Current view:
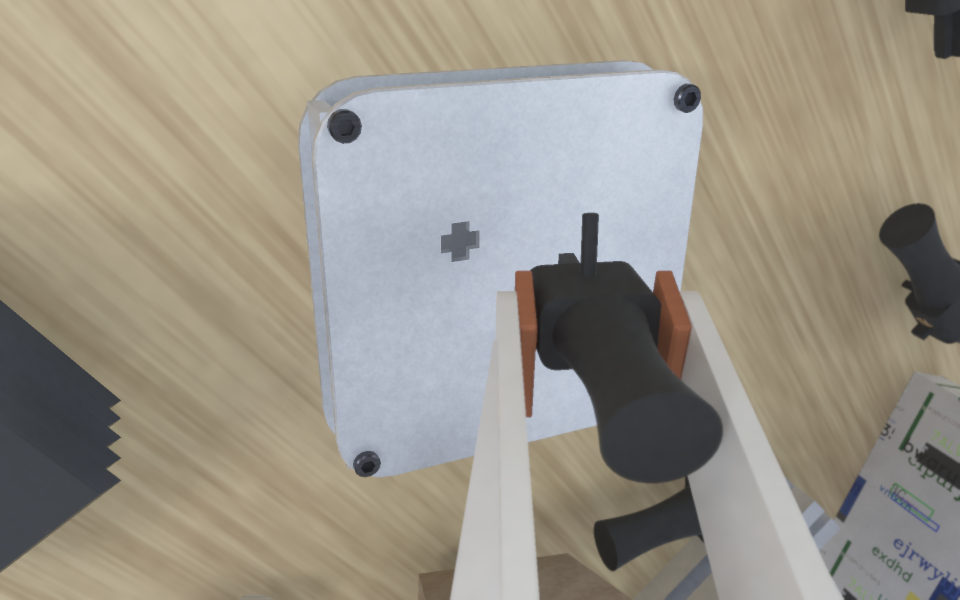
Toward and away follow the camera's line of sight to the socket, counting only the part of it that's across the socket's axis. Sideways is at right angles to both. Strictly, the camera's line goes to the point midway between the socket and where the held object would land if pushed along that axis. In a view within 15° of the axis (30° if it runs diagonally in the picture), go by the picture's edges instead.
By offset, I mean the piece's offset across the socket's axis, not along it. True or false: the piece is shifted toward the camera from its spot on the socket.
False
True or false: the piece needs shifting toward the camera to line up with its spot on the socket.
True
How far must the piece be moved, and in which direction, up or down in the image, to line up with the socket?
8.4 mm down
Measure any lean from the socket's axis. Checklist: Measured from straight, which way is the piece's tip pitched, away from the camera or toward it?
The tip is pitched 15° away from the camera.
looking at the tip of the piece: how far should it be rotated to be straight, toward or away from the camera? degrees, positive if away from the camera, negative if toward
-15°
